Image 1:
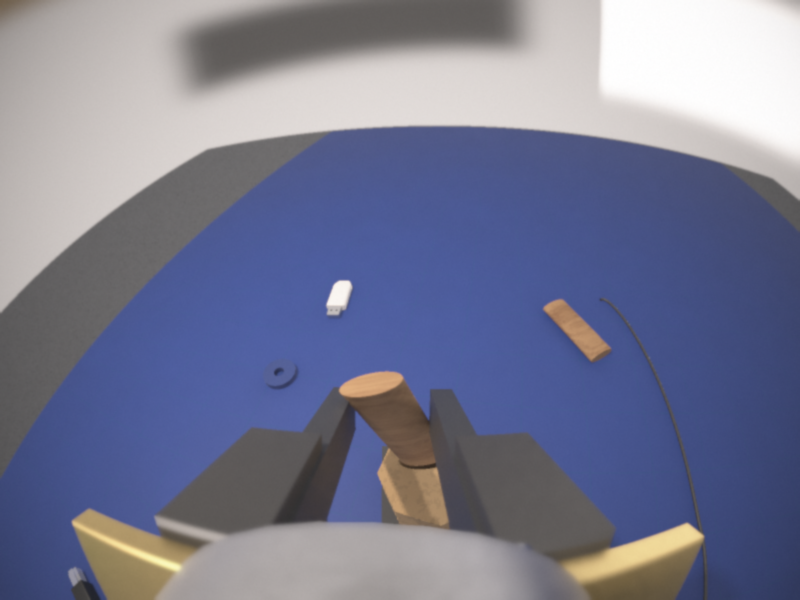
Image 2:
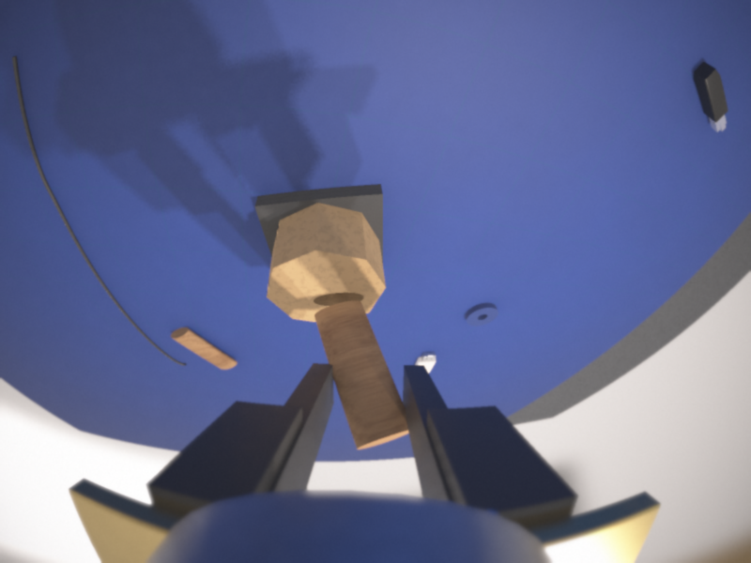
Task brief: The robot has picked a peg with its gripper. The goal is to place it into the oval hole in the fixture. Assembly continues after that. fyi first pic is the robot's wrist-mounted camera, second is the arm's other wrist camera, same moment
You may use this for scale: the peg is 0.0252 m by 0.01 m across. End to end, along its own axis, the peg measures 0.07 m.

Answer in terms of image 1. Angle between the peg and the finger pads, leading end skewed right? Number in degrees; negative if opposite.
20
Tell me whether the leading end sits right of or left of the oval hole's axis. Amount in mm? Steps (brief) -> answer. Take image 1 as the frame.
Leading end at (424, 456), oval hole at (423, 459)
Gap along the axis ≈ 7.3 mm
Pushed straight in, it lands at (424, 461)
Its miss has a component of 0.5 px right
Scale that way ≈ 1.88 px/mm
Offset = 0.5 / 1.88 = 0.3 mm
So: Right, 0.3 mm
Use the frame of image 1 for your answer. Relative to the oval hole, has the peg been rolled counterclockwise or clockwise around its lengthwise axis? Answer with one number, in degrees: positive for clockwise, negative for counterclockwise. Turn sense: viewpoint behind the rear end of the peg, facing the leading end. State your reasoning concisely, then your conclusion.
Across its leading end, its midline runs from (401, 459) to (447, 452)
Matched to the oval hole, that would run from (401, 460) to (447, 452)
So it's rolled about 1° clockwise
So: 1
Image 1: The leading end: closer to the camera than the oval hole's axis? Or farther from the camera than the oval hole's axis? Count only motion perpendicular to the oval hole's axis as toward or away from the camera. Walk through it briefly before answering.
Image 1: leading end at (424, 456), oval hole at (423, 459)
Image 2: leading end at (338, 309), oval hole at (338, 299)
Let g be the gap along the axis, d the offset away from image 1's camera, and s the offset to the right in image 1
s ≈ 0.3 mm
In image 1 it looks 1.6 mm out along the axis: 0.41 g + 0.91 d = 1.6
In image 2 it looks 5.1 mm out along the axis: 0.81 g + 0.58 d + 0.06 s = 5.1
Solving: g = 7.4 mm, d = -1.6 mm
So: Closer
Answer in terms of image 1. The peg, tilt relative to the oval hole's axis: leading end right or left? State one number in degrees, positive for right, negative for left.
14
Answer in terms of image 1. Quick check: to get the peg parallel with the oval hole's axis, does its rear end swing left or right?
Right
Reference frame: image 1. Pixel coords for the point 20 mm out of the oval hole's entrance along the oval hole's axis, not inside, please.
(422, 443)
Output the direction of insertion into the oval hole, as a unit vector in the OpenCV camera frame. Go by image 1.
[0.09, 0.76, 0.65]
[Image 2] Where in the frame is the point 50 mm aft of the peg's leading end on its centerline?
(370, 397)
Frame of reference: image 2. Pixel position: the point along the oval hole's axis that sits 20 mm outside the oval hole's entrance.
(339, 332)
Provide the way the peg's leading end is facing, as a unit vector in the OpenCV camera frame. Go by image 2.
[-0.33, -0.73, 0.60]
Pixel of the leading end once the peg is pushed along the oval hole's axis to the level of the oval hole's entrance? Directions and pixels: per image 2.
(337, 297)
